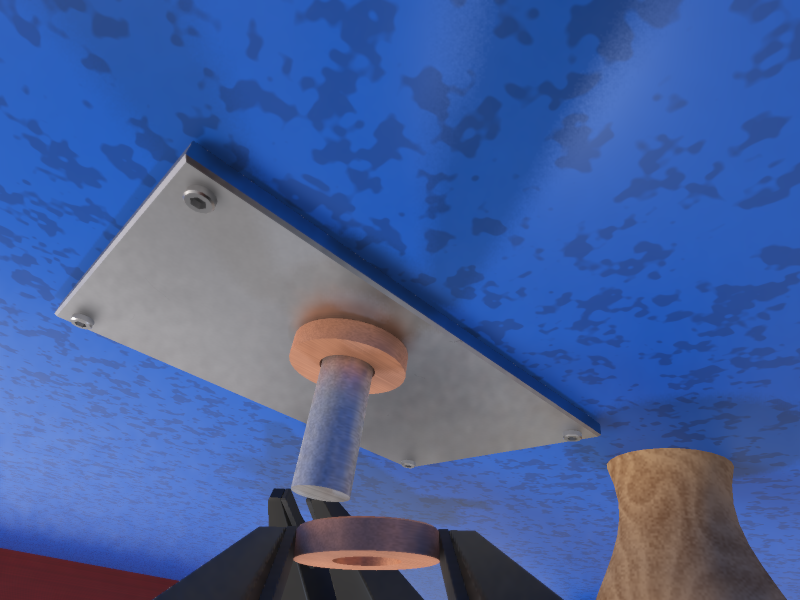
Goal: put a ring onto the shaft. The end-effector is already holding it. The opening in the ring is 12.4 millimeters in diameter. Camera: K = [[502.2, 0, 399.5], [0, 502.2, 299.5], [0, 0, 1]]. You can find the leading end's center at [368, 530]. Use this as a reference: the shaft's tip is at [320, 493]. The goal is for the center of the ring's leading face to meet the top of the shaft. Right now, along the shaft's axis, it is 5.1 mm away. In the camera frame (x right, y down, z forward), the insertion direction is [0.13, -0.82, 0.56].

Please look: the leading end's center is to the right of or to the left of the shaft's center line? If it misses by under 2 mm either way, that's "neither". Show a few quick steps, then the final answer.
Leading end at [368, 530], shaft at [320, 493]
Gap along the axis ≈ 5.1 mm
Pushed straight on, it lands at [372, 501]
Its miss has a component of 52.6 px to the right
Scale that way ≈ 5.27 px/mm
Offset = 52.6 / 5.27 = 10.0 mm
Answer: Right

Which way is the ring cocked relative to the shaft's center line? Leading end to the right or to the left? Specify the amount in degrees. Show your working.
Leading end at [368, 530]
10 mm back along its center line: [365, 593]
If it were straight, that would be at [358, 592]
The difference has a component of 7.1 px to the right
At about 5.8 px/mm, that's 7.1 / 5.8 = 1.2 mm
Its rear end leans asin(1.2 / 10) = 7° that way, so its leading end points to the left
Answer: Left, 7 deg

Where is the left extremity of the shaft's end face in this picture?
[290, 488]

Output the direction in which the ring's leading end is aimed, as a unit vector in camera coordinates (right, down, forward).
[0.01, -0.83, 0.56]

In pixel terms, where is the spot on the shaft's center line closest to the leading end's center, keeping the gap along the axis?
[314, 522]
